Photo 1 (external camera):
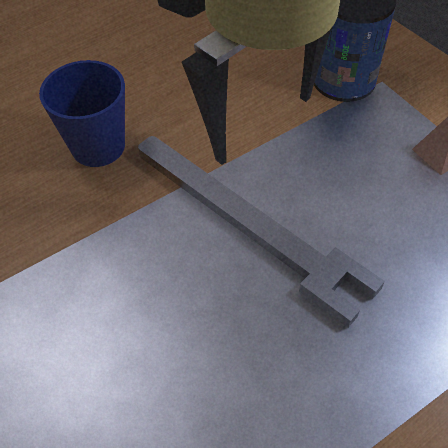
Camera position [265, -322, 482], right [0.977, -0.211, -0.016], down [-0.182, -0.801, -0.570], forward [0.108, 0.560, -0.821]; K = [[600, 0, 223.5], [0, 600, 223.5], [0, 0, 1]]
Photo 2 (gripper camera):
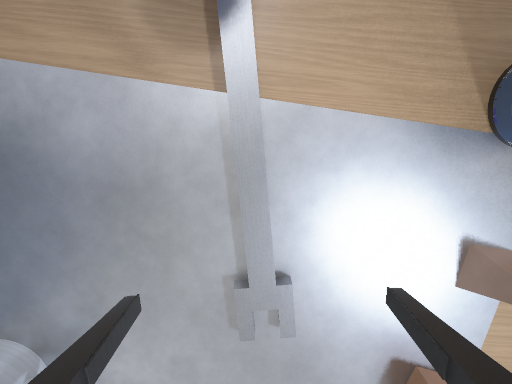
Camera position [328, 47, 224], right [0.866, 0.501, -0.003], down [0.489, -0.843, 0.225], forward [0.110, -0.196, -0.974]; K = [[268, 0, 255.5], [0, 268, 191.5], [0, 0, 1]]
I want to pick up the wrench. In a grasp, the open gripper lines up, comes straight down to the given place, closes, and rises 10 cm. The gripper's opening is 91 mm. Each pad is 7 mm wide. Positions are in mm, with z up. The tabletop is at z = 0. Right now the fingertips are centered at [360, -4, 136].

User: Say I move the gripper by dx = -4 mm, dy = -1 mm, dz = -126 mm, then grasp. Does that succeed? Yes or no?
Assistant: Yes

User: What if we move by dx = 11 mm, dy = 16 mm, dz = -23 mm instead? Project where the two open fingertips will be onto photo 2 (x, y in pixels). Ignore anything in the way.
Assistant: [200, 253] and [403, 246]

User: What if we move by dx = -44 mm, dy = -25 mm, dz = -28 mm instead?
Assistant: [60, 263] and [251, 257]

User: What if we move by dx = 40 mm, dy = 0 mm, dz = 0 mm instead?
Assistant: [234, 347] and [469, 340]

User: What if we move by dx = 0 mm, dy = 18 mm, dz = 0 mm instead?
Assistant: [161, 263] and [416, 255]

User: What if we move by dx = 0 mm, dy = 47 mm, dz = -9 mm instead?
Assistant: [203, 190] and [450, 182]

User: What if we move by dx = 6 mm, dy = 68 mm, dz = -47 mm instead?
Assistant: [248, 144] and [432, 137]

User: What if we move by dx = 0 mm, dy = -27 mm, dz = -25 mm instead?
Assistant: [139, 311] and [328, 306]

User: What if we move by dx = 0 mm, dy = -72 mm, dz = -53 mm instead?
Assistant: [127, 338] and [275, 333]
